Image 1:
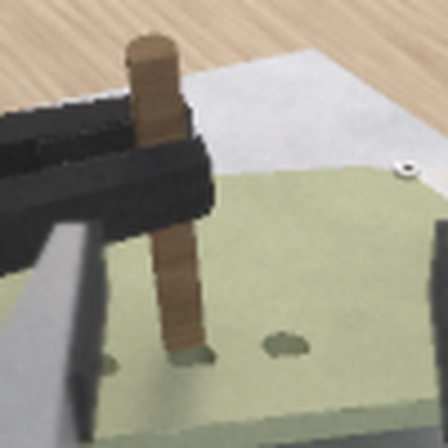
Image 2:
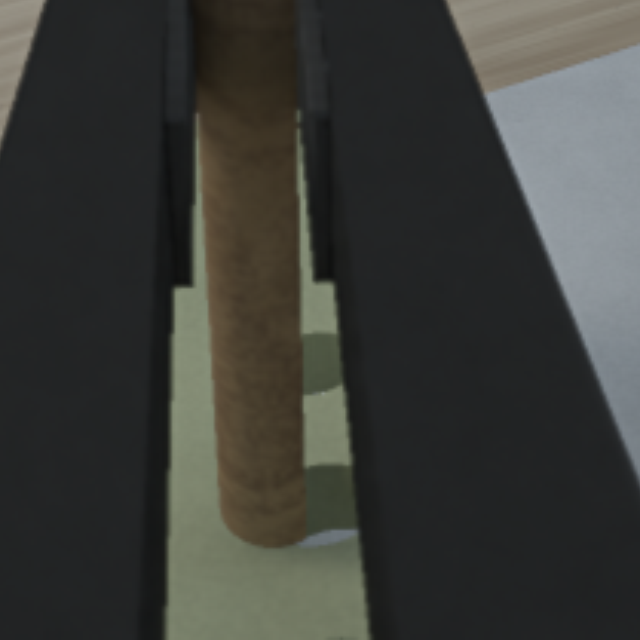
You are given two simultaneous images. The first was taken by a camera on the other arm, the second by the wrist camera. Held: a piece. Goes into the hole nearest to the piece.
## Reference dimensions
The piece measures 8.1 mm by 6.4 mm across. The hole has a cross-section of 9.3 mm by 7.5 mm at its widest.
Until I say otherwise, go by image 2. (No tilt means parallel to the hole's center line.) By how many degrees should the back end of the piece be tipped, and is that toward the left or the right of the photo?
7.5°, toward the left.

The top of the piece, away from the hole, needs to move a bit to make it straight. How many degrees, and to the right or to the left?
7.5° to the left

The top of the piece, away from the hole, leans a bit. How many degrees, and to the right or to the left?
7.5° to the right

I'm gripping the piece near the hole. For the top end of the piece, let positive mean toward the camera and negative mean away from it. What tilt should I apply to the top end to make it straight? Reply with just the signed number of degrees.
-11.7

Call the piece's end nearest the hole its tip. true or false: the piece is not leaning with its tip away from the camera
false

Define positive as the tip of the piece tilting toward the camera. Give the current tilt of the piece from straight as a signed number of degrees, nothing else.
-11.7

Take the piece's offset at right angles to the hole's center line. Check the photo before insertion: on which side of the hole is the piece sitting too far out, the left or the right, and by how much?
The left, 3.5 mm
